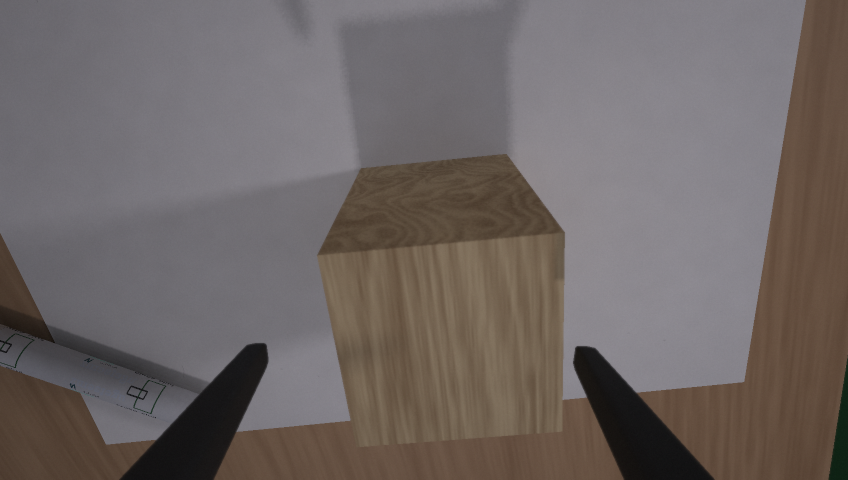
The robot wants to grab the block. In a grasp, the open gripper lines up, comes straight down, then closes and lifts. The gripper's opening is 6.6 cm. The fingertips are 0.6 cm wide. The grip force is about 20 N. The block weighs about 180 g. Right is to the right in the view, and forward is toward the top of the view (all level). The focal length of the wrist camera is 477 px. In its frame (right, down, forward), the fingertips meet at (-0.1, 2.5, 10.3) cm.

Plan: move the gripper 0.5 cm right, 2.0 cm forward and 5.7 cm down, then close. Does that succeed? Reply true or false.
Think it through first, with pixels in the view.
Open fingertips: (330, 189) and (542, 191)
Their height above the table: 4.6 cm
Way in: clear.
The fingers overlap it by 3.9 cm from their tips.
They meet a corner or a slope.
That's too steep for friction to hold.
Answer: false
